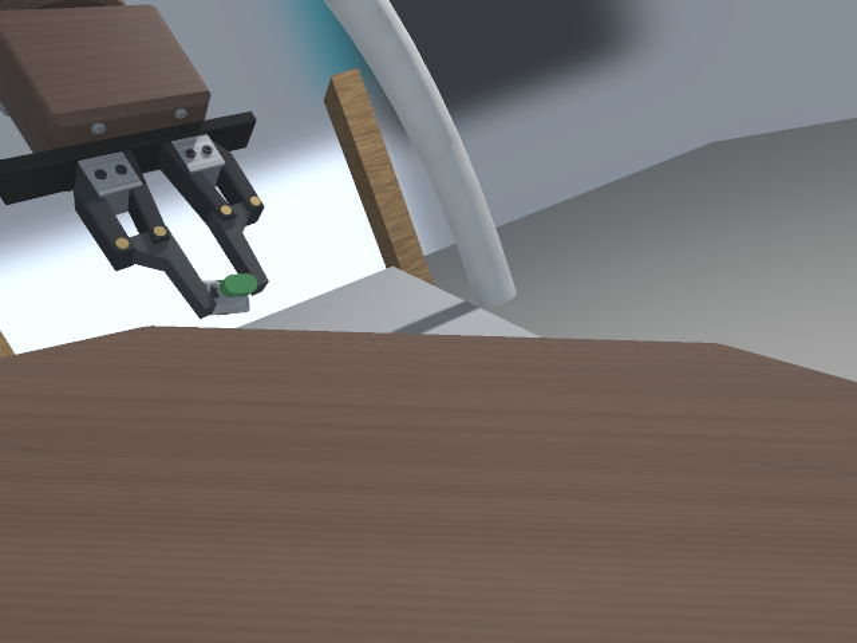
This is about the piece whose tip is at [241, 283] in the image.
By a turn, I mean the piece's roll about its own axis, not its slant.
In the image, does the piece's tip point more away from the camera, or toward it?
toward
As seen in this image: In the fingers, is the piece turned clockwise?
yes
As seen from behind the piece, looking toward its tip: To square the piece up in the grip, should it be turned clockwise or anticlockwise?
clockwise
